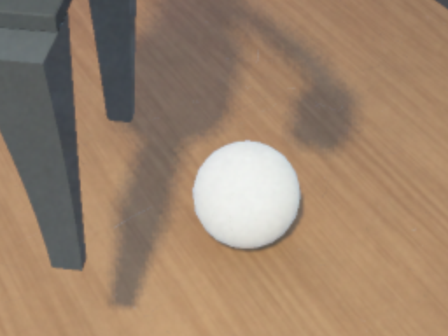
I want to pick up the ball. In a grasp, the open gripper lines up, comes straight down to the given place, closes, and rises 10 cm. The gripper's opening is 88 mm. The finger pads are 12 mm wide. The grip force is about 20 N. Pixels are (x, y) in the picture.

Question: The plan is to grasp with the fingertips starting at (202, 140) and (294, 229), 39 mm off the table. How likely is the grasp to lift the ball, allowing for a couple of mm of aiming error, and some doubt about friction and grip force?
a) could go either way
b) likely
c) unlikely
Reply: a
